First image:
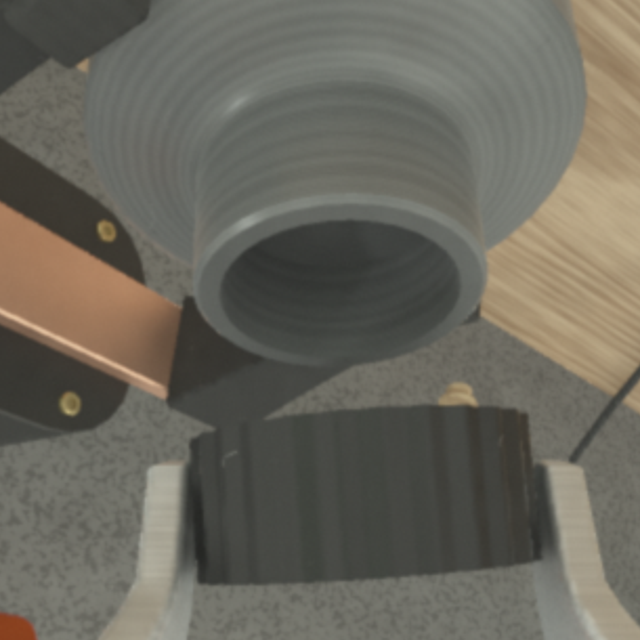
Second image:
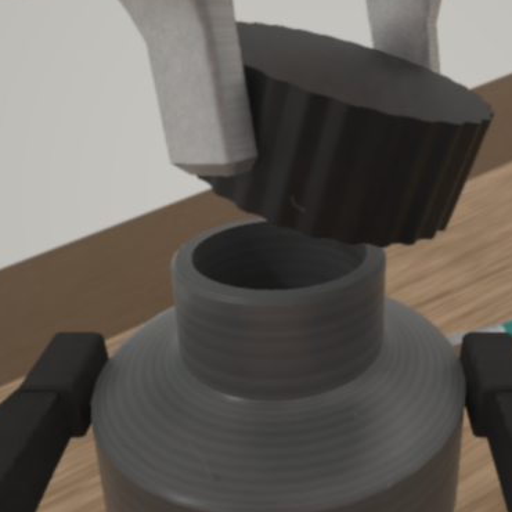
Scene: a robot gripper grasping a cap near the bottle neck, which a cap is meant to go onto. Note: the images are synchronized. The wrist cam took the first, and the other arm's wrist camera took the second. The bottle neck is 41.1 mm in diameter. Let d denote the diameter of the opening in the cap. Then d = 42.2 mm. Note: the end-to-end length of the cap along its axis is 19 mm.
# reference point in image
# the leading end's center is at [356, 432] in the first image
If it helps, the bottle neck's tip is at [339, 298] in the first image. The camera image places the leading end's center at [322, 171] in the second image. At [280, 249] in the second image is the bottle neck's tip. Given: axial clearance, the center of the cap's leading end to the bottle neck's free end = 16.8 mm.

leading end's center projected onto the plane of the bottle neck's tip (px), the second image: [323, 257]
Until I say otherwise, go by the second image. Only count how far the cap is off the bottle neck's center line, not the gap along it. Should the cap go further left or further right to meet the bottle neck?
left
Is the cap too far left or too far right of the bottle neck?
right
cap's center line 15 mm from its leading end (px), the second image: [345, 91]
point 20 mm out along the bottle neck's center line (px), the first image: [345, 427]
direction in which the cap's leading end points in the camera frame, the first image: [-0.07, -0.99, 0.09]
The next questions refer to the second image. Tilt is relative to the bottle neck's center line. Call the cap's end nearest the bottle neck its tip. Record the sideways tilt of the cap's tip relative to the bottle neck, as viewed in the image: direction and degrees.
Left, 15°
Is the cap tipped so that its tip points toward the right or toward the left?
Its tip points toward the left.
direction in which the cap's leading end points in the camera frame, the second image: [-0.26, 0.87, 0.42]
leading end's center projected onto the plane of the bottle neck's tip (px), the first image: [351, 331]
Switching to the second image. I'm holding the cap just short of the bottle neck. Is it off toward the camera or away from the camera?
It's off toward the camera.
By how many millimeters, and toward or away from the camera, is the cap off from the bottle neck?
4 mm toward the camera.
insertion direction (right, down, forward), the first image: [-0.02, -0.92, 0.38]
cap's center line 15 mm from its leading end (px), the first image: [365, 538]
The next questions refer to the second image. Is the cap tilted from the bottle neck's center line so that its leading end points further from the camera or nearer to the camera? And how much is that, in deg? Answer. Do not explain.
further, 10 degrees
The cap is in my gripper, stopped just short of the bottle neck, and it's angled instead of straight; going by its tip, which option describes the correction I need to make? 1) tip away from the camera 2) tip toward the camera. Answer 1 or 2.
2
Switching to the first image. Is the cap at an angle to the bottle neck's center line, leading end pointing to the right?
no
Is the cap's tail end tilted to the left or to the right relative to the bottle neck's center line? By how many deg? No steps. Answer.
right, 2 degrees
